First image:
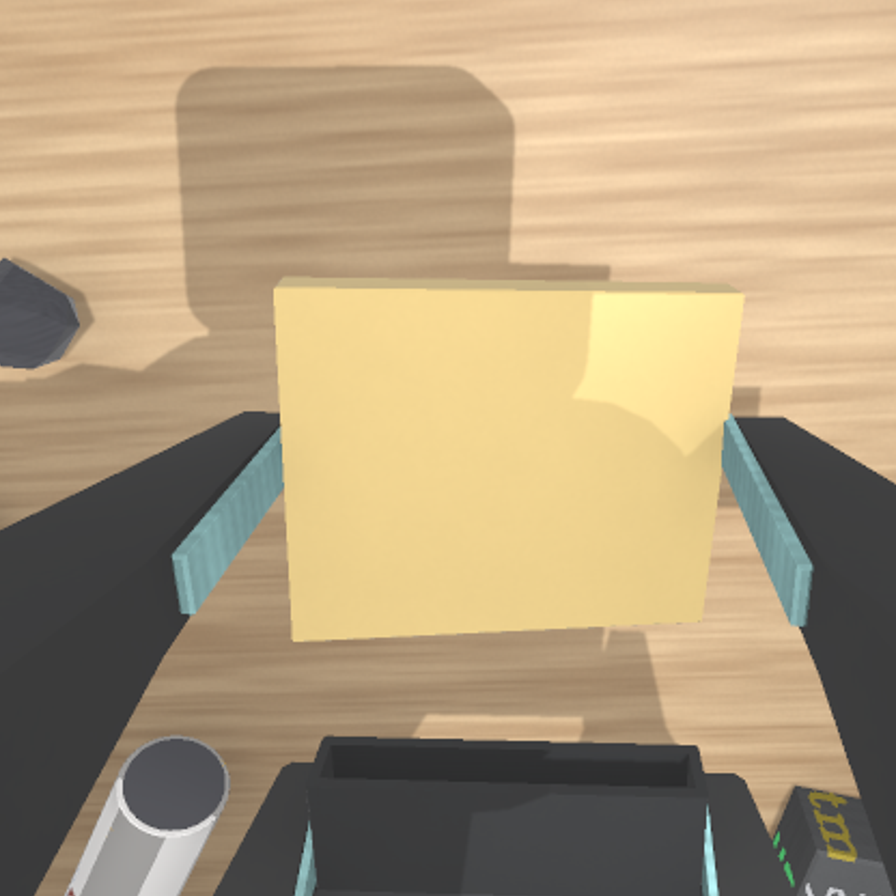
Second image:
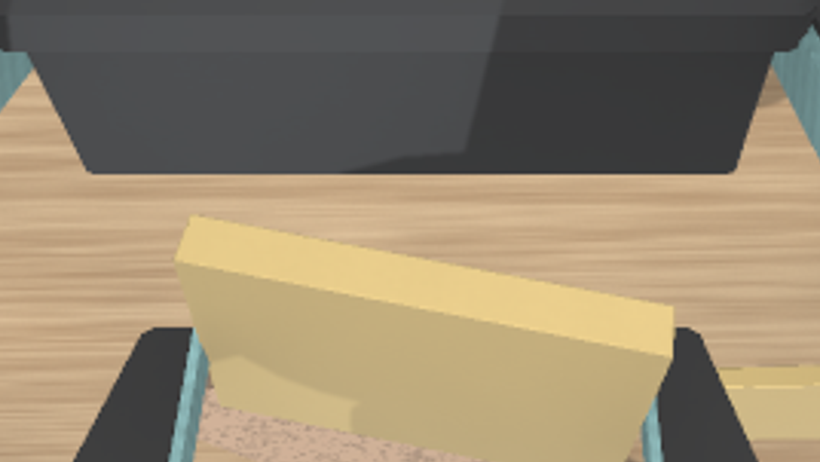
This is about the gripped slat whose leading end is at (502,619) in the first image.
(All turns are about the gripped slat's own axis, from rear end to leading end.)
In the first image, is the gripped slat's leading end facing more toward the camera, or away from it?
away
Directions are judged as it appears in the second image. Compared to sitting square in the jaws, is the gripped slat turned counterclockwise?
no
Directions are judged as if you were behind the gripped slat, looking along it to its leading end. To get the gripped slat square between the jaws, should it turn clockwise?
yes
